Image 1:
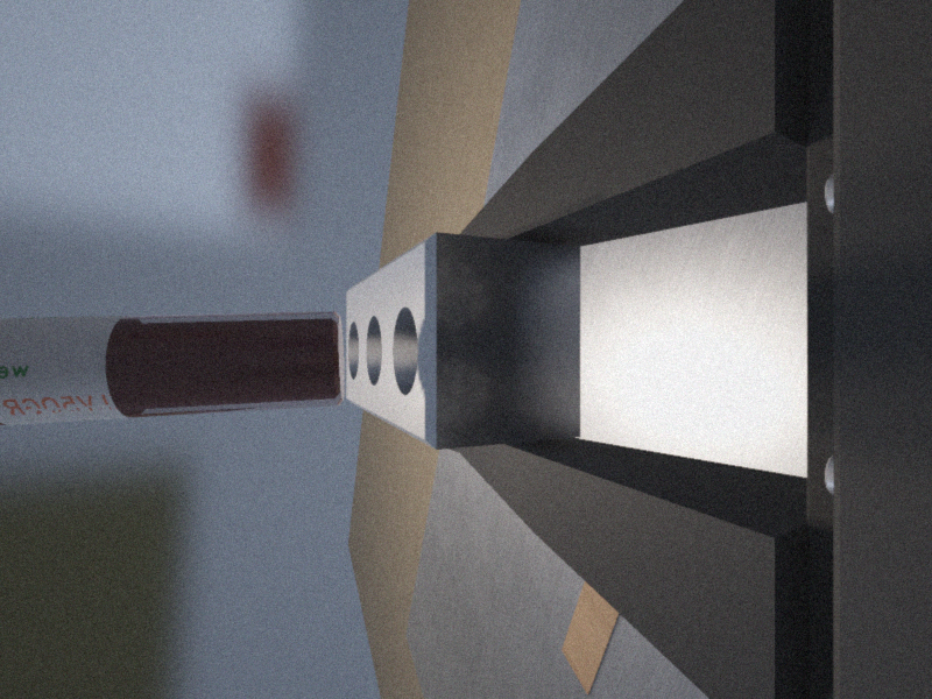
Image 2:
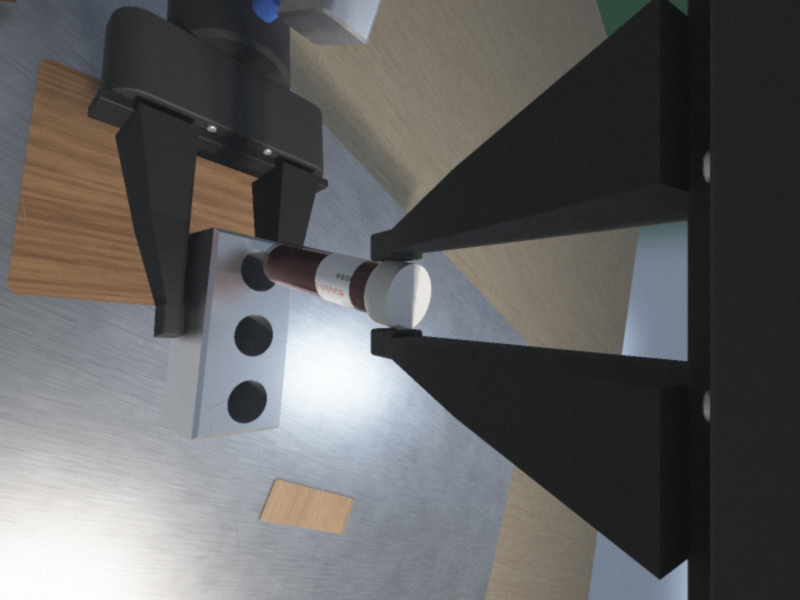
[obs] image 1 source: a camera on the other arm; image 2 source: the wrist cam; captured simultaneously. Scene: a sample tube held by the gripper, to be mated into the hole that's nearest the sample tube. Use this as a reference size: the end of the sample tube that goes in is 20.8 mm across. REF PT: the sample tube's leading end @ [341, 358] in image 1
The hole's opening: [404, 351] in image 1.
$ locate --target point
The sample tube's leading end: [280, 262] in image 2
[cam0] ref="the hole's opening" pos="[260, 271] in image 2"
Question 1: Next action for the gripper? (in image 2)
Swing the sample tube's rear end 13° toward the top of the picture, pivoting on its tip. Shift the sample tube 0.31 cm toward the bottom of the picture and 0.25 cm nearer to the camera. Then guide it straight in.
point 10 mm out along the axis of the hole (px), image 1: [362, 351]
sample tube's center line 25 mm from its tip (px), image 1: [220, 363]
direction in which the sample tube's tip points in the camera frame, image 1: [0.98, -0.04, 0.19]
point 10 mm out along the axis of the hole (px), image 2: [271, 269]
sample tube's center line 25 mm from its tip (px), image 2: [311, 270]
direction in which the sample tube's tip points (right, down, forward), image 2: [-0.74, -0.21, 0.63]
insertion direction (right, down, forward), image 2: [-0.75, 0.01, 0.66]
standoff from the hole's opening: 1.54 cm
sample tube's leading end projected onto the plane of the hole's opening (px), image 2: [264, 264]
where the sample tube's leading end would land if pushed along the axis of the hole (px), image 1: [408, 357]
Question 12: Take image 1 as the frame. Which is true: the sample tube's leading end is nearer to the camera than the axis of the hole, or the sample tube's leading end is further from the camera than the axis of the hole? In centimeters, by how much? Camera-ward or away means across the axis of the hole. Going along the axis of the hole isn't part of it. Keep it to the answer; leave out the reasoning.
0.37 cm nearer
